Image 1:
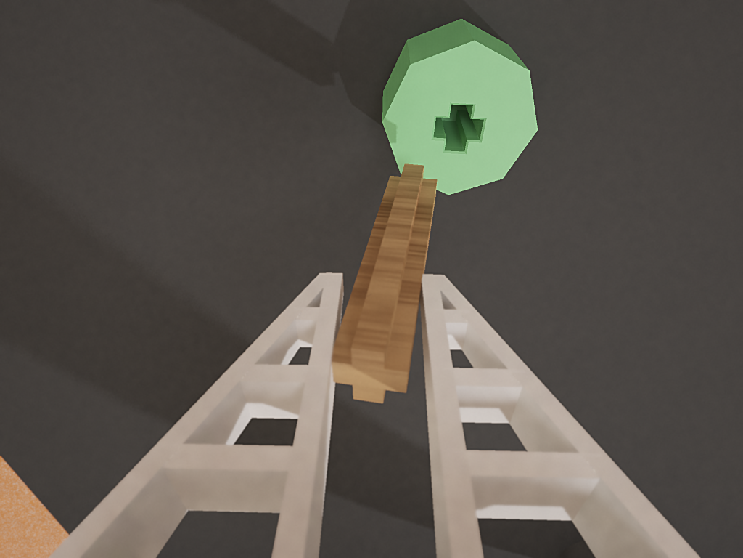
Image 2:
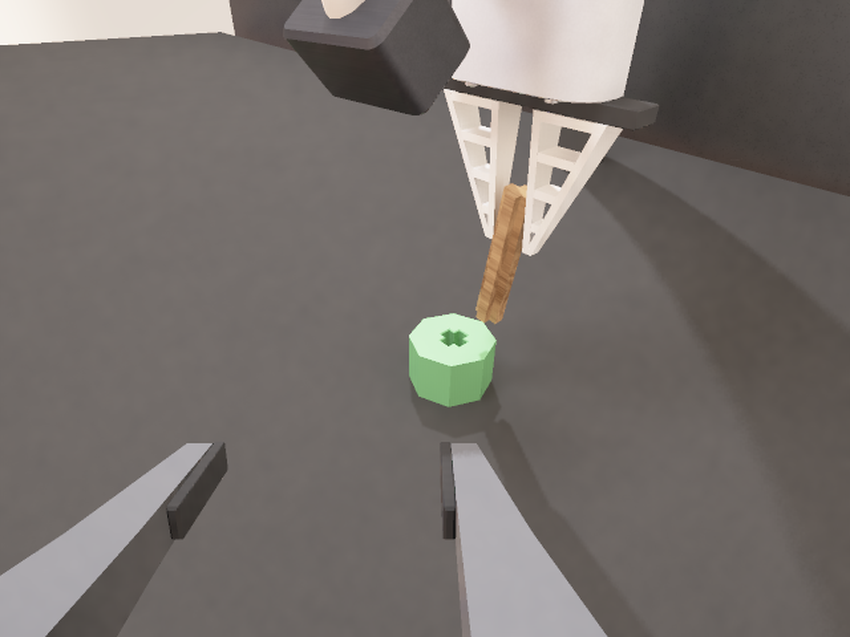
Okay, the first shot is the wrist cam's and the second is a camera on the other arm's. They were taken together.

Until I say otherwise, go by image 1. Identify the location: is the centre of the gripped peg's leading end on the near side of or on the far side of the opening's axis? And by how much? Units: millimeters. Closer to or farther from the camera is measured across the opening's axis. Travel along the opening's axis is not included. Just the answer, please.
far side, 5.5 mm

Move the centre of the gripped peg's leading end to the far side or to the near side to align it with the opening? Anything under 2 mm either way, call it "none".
near side

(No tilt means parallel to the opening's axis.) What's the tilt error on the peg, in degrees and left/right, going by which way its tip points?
8° right

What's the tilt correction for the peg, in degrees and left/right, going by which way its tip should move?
8° left

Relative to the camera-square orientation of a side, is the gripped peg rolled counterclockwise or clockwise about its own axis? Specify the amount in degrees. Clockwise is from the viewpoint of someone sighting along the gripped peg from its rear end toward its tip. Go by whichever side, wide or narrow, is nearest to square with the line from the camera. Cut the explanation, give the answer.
counterclockwise, 9 degrees

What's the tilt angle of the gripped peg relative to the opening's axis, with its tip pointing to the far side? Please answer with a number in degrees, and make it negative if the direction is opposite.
+3

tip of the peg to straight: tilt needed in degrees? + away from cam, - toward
-3°
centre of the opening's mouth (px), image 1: (458, 129)
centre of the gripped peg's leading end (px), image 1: (413, 186)
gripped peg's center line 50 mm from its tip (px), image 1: (382, 316)
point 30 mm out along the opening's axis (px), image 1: (474, 181)
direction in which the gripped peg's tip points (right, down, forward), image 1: [0.18, -0.62, 0.76]
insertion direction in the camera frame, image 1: [0.03, -0.64, 0.77]
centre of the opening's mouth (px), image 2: (454, 337)
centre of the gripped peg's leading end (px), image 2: (488, 314)
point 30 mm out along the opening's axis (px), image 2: (457, 285)
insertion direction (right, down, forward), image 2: [-0.01, 0.82, 0.57]
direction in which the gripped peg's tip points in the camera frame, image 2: [-0.11, 0.74, 0.67]
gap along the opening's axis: 15.8 mm
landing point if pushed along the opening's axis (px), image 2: (485, 341)
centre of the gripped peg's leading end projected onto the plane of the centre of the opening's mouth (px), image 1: (410, 159)
